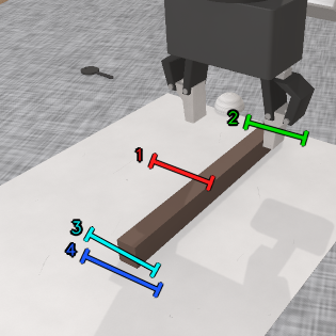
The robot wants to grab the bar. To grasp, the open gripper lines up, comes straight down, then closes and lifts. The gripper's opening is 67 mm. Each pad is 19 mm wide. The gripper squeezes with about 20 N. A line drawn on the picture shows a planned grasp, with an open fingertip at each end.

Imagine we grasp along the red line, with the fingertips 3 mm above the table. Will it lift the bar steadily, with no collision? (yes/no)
no
